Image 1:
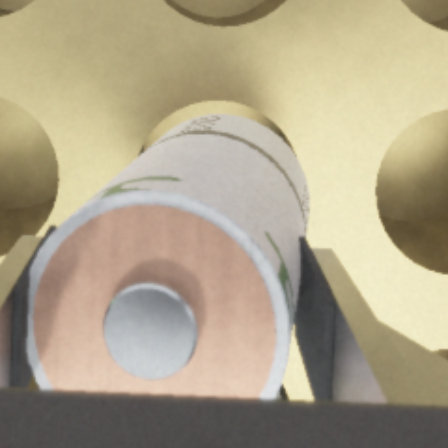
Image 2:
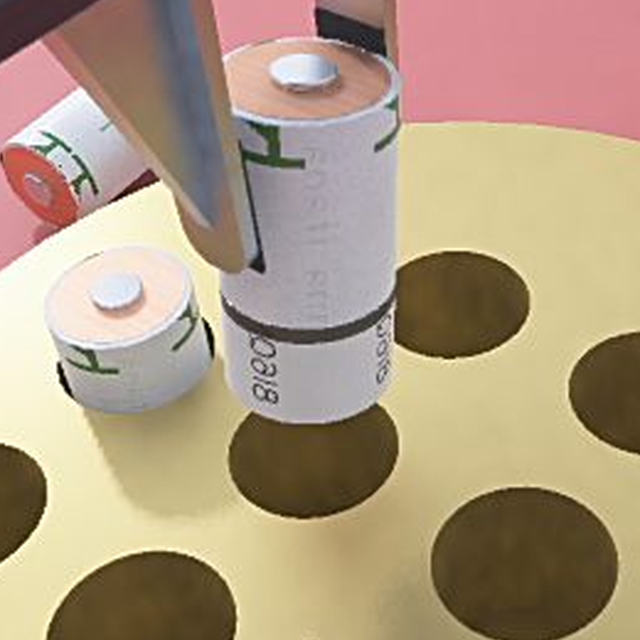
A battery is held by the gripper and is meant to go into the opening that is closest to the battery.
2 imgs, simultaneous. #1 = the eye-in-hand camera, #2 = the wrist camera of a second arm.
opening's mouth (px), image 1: (217, 184)
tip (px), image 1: (222, 200)
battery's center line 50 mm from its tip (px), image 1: (151, 328)
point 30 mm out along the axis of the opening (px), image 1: (223, 234)
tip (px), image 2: (309, 370)
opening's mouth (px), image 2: (313, 449)
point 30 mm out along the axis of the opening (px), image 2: (289, 322)
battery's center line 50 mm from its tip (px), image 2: (303, 77)
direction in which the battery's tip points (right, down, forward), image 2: [-0.03, 0.80, 0.60]
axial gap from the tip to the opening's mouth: 21 mm
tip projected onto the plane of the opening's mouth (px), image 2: (324, 455)
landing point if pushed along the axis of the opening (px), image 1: (217, 170)

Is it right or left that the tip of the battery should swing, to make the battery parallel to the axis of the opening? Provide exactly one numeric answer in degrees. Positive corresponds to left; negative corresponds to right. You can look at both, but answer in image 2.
-6.9

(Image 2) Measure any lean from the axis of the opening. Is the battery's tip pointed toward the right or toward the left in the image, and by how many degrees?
Toward the left, 6.9°

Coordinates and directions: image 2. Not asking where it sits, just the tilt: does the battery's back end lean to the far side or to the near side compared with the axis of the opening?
far side

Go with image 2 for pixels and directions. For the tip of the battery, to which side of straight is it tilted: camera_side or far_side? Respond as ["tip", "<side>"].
["tip", "camera_side"]

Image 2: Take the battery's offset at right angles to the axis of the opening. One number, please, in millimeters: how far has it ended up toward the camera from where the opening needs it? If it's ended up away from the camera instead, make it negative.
+2 mm

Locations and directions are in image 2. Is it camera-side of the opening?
Yes.
